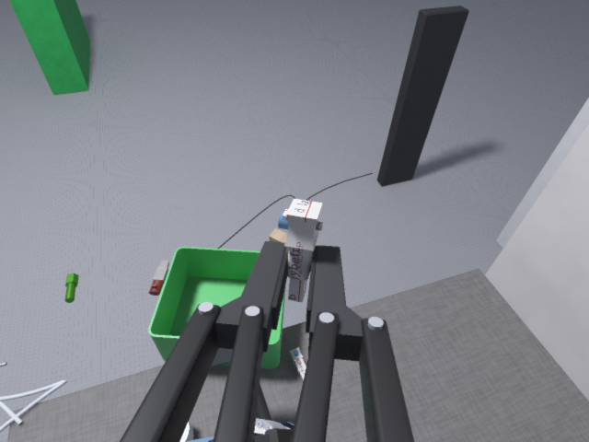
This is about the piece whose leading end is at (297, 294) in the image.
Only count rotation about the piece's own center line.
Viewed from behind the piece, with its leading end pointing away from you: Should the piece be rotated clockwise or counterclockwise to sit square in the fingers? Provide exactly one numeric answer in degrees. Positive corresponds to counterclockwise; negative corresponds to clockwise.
6.2

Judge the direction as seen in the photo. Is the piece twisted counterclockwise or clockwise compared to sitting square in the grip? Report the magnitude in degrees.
Clockwise, 6.2 deg
